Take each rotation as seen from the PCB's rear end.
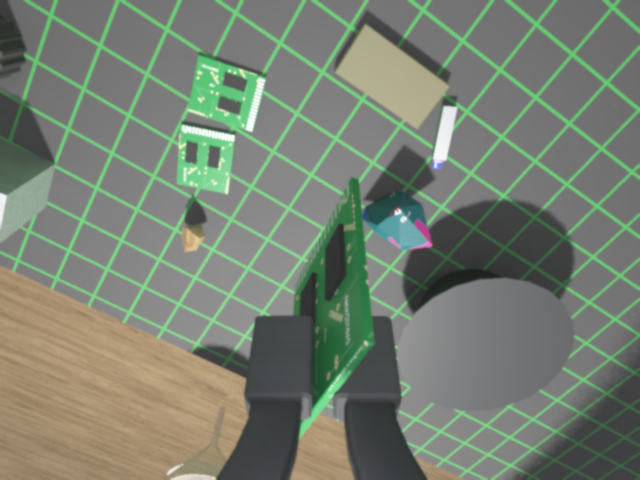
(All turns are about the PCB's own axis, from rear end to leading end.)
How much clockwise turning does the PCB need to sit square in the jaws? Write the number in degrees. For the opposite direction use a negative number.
-21.6
